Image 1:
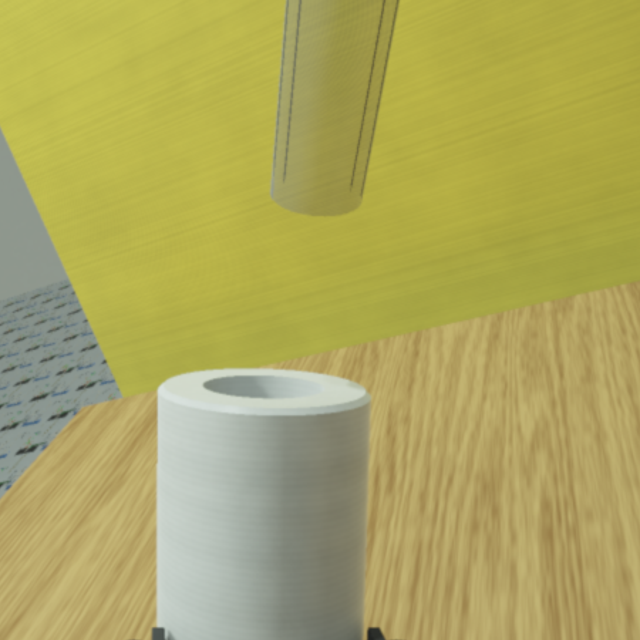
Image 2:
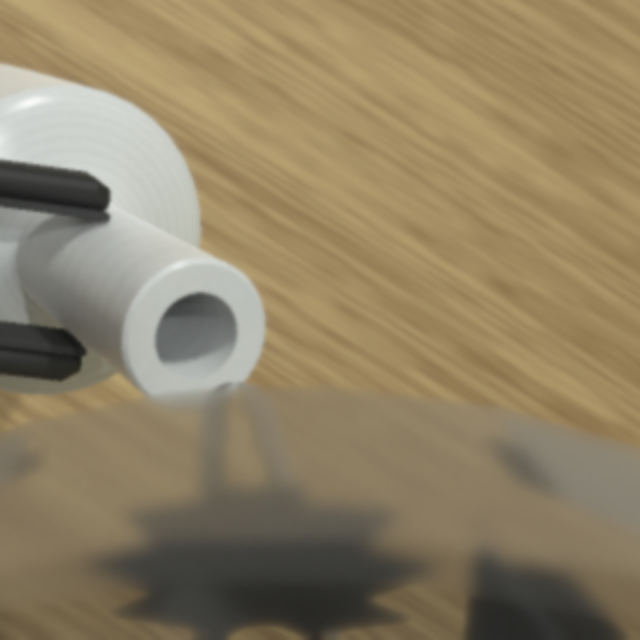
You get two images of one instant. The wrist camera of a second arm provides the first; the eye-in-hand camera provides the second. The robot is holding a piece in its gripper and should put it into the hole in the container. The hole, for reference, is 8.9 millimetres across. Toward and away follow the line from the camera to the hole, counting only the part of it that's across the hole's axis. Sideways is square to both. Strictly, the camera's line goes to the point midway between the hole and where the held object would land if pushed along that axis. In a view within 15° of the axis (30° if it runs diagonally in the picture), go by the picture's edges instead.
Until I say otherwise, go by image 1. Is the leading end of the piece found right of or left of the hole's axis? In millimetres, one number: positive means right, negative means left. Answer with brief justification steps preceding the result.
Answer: Tip at [315, 195], hole at [262, 386]
Gap along the axis ≈ 13.8 mm
Pushed straight in, it lands at [310, 393]
Its miss has a component of 48.4 px right
Scale that way ≈ 14.1 px/mm
Offset = 48.4 / 14.1 = 3.4 mm
So: 3.4
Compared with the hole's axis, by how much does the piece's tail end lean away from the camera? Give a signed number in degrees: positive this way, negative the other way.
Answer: -27
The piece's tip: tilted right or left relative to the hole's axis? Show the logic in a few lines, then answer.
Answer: Tip at [315, 195]
10 mm back along its center line: [335, 49]
If it were straight, that would be at [319, 46]
The difference has a component of 13.4 px right
At about 15.86 px/mm, that's 13.4 / 15.86 = 0.8 mm
Its tail end leans asin(0.8 / 10) = 5° that way, so its tip points left
So: left
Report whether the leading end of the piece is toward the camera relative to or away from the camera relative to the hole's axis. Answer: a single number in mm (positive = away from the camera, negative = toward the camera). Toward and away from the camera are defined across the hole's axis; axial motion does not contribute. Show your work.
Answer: Image 1: tip at [315, 195], hole at [262, 386]
Image 2: tip at [238, 417], hole at [196, 336]
Let g be the gap along the axis, d the offset away from image 1's camera, and s the offset to the right in image 1
s ≈ 3.4 mm
In image 1 it looks 13.2 mm out along the axis: 0.98 g + 0.19 d - 0.01 s = 13.2
In image 2 it looks 6.5 mm out along the axis: 0.54 g + 0.81 d + 0.21 s = 6.5
Solving: g = 13.9 mm, d = -2.1 mm
So: -2.1
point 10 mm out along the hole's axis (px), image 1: [265, 250]
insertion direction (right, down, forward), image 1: [0.00, 0.99, 0.11]
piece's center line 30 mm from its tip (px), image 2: [256, 564]
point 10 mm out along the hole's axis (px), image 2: [249, 371]
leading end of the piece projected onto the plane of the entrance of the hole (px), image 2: [166, 363]
